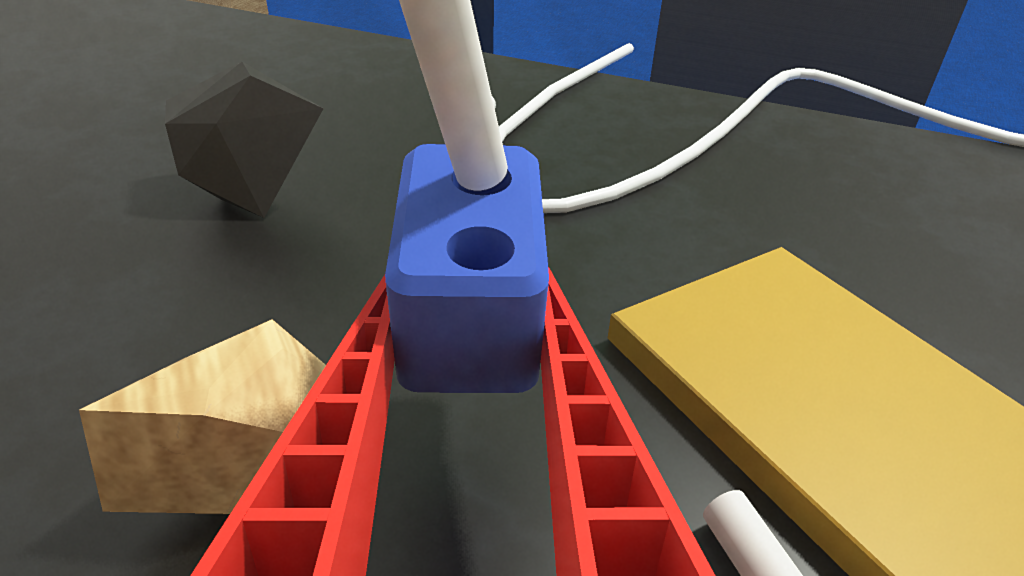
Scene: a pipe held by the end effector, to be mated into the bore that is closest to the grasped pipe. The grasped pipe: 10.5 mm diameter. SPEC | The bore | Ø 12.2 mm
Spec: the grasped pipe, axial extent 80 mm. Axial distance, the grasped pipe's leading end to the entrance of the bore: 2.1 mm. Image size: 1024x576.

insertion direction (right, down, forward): [-0.04, 0.73, 0.68]
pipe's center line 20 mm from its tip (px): (460, 93)
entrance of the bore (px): (481, 177)
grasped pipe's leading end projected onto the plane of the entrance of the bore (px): (481, 178)
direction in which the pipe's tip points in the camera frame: [0.15, 0.54, 0.83]
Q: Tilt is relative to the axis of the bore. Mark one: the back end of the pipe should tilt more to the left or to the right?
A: right
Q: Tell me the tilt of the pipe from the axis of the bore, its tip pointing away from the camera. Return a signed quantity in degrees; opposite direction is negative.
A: 14
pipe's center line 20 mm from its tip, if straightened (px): (482, 76)
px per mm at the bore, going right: 5.0
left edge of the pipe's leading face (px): (455, 173)
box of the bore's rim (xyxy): [451, 160, 511, 195]
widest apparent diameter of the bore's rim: 60 px
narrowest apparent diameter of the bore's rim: 34 px
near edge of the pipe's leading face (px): (482, 190)
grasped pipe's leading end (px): (481, 170)
